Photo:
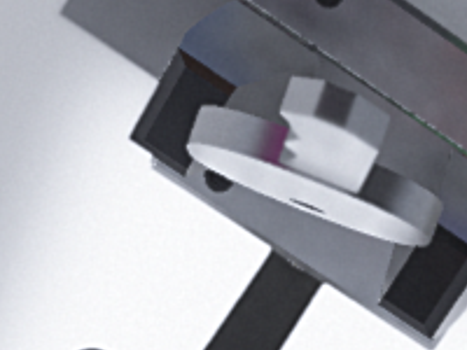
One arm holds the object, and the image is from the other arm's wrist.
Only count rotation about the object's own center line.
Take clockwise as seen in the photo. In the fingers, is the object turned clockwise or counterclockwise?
Counterclockwise
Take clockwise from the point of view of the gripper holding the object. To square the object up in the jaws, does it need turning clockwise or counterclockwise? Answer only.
Counterclockwise
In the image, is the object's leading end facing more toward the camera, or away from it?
Toward
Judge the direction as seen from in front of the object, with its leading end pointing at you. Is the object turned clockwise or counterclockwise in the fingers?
Counterclockwise
